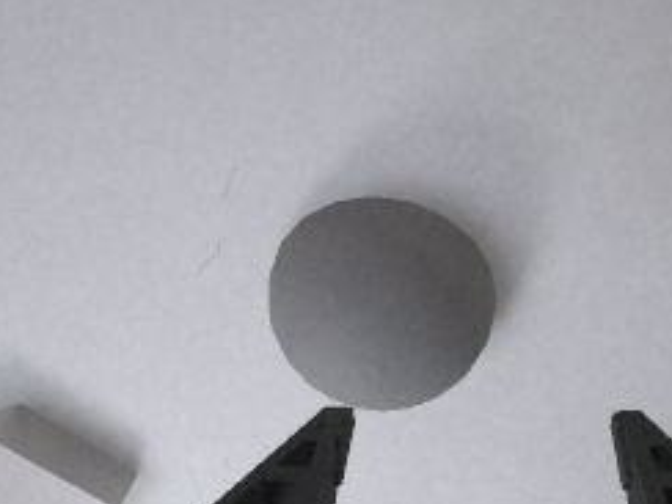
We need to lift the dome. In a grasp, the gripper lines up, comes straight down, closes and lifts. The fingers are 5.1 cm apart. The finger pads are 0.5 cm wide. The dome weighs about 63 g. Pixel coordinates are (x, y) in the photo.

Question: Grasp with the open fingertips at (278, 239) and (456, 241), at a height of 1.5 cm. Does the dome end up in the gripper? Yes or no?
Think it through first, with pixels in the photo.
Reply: Way in: clear.
The fingers overlap it by 0.8 cm from their tips.
They only catch its edge, so the first finger pushes it aside.
Answer: No
